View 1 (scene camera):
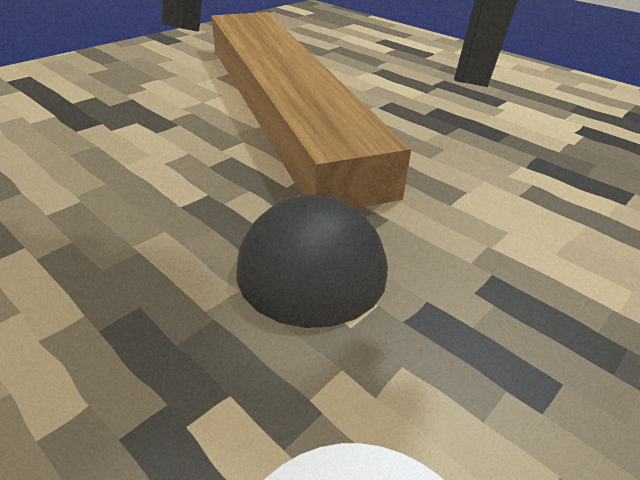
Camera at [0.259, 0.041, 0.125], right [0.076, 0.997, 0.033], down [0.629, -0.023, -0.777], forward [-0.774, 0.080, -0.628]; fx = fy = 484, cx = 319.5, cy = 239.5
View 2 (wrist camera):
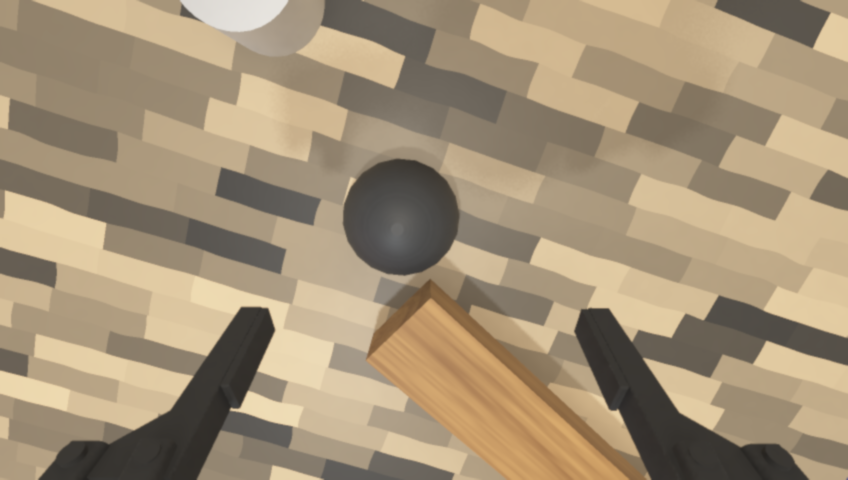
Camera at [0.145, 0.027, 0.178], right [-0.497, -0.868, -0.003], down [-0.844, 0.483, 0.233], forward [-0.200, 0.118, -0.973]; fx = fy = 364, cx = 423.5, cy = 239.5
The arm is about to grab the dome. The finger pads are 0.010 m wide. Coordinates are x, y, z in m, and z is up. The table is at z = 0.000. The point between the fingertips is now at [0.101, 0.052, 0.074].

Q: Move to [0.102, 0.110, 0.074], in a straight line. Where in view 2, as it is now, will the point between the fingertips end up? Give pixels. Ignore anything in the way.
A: [269, 398]

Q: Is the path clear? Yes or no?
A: Yes
